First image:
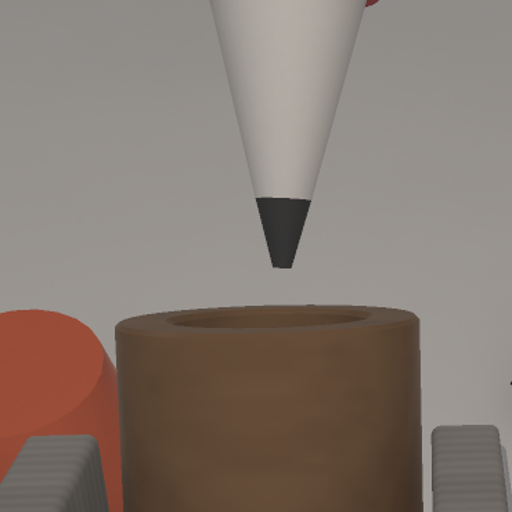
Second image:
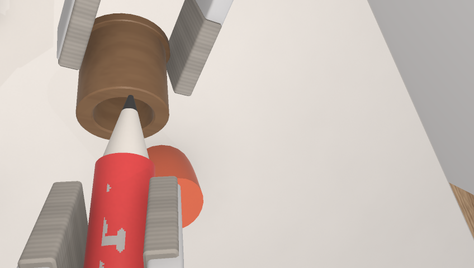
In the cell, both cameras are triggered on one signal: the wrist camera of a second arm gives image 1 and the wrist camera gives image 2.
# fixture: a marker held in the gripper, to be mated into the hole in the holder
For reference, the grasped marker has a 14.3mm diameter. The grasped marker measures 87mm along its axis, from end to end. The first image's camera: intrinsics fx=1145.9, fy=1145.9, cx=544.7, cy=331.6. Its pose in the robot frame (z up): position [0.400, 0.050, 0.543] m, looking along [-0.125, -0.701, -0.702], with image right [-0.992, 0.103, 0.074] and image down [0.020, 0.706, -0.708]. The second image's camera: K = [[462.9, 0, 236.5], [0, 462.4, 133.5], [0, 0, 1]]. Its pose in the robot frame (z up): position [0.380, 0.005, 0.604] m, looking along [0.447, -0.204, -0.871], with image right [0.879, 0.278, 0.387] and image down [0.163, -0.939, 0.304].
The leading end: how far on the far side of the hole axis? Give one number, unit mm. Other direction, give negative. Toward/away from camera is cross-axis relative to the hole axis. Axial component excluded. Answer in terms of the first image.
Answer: -16.5
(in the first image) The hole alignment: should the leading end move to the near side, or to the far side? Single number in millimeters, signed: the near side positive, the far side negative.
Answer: -16.5
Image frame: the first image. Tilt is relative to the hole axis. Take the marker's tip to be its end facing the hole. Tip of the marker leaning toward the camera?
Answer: Yes
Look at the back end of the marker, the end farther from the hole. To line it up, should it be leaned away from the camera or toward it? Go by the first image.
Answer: Toward it
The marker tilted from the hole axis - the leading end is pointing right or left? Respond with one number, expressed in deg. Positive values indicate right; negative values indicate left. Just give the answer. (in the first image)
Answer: -3
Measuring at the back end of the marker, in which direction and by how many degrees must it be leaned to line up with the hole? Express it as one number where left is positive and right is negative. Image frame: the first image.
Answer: +3°
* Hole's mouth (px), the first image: (271, 317)
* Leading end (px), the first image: (282, 268)
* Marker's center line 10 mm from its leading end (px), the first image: (284, 139)
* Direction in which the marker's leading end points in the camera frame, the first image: [-0.03, 1.00, 0.05]
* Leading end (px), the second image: (130, 96)
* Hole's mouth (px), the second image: (123, 116)
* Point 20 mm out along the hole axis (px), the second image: (123, 174)
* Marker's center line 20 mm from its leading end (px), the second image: (125, 162)
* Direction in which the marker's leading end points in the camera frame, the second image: [-0.06, -0.84, 0.53]
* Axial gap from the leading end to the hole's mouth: 5.4 mm
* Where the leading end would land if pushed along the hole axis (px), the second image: (130, 81)
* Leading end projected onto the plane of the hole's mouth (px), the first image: (284, 336)
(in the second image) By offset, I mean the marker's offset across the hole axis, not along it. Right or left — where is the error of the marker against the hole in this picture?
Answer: Right
